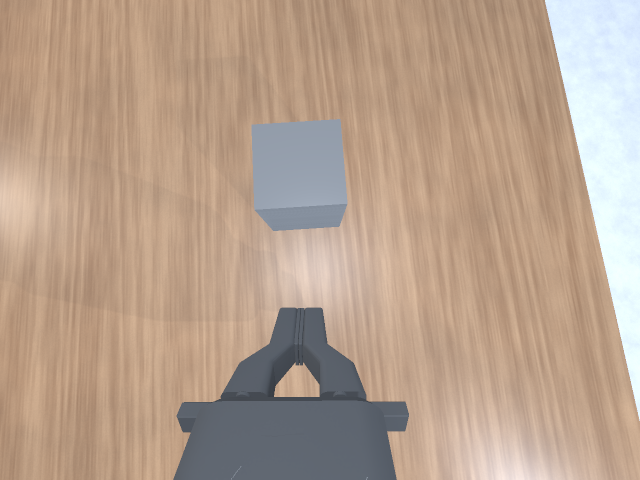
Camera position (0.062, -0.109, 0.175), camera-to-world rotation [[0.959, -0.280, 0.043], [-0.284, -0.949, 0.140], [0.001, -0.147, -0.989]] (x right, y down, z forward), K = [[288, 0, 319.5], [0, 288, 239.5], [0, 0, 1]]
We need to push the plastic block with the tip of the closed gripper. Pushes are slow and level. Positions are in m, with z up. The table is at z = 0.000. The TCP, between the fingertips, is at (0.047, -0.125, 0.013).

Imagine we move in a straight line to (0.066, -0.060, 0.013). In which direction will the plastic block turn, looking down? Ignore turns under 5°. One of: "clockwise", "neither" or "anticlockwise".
neither

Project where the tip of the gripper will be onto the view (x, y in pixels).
(303, 199)

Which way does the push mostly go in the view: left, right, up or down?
up

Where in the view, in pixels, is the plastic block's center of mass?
(302, 183)

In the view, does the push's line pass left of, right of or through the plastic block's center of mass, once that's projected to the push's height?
Through it
